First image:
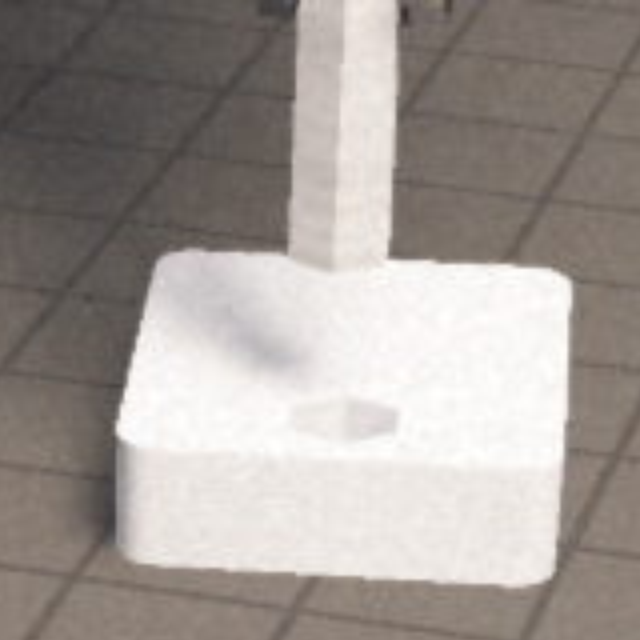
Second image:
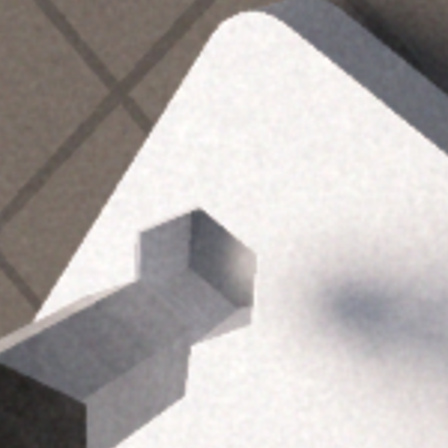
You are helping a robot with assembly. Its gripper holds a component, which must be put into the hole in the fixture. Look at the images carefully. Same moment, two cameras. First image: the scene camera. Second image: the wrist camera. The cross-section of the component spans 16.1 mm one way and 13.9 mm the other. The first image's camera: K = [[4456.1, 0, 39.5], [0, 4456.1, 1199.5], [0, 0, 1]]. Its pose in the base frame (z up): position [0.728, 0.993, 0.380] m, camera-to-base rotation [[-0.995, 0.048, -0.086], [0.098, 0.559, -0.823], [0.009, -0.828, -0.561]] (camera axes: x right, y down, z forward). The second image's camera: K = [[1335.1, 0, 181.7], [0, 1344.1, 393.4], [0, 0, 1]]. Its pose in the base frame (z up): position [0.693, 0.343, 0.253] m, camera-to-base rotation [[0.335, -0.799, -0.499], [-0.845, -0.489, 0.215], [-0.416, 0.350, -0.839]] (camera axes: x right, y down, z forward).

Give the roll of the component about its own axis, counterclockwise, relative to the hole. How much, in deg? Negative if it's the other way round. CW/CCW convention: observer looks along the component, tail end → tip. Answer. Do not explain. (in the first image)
-3
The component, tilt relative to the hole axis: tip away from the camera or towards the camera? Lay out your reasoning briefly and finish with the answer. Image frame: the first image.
If it were straight, the component would be seen about 68° from end-on
It's seen about 65° from end-on
Its tail end leans 68 - 65 = 3° towards the camera, so its tip points away from the camera
=> Away
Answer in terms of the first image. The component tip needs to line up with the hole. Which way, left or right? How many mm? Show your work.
Tip at [338, 252], hole at [342, 416]
Gap along the axis ≈ 24.5 mm
Pushed straight in, it lands at [331, 407]
Its miss has a component of 12.1 px left
Scale that way ≈ 6.71 px/mm
Offset = 12.1 / 6.71 = 1.8 mm
=> 1.8 mm right
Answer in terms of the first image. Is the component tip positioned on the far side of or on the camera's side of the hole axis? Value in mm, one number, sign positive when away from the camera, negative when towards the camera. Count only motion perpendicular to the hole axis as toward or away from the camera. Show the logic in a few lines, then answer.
The first image: tip at [338, 252], hole at [342, 416]
The second image: tip at [133, 346], hole at [194, 279]
Let g be the gap along the axis, d the offset away from the first image's camera, and s the offset to the right in the first image
s ≈ -1.8 mm
In the first image it looks 23.7 mm out along the axis: 0.91 g + 0.41 d = 23.7
In the second image it looks 2.3 mm across the axis (down is positive): 0.94 d + 0.35 s = 2.3
Solving: g = 24.6 mm, d = 3.1 mm
=> 3.1
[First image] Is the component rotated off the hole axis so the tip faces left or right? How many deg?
0°
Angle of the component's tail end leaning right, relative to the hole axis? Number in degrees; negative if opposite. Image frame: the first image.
0
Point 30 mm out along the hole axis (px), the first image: [352, 225]
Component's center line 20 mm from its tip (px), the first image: [345, 122]
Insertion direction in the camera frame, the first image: [-0.01, 0.83, 0.56]
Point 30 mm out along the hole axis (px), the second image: [81, 356]
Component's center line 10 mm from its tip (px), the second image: [88, 374]
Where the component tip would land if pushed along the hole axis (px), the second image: [220, 283]
